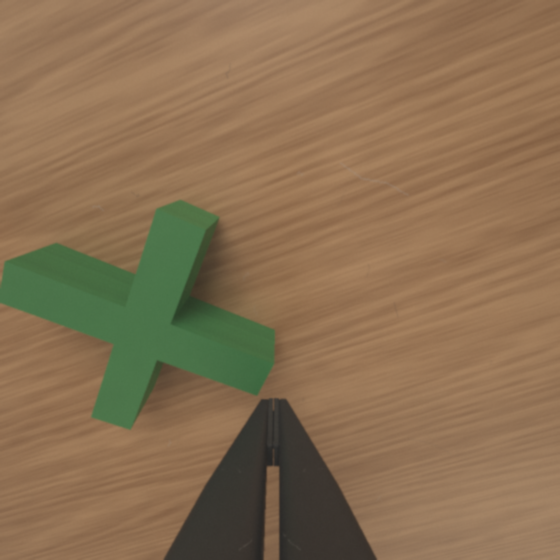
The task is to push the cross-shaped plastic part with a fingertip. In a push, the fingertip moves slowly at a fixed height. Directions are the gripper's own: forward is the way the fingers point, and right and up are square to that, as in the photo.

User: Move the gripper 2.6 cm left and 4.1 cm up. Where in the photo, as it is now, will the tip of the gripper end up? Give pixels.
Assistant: (194, 308)

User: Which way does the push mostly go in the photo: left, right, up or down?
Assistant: up

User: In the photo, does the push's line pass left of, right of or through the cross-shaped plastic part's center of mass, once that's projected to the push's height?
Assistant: Right of it

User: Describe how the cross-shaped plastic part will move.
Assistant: It slides, and turns counterclockwise by about 30° (seen from above).

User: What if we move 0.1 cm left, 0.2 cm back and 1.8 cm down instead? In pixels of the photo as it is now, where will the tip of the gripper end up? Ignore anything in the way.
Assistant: (271, 449)
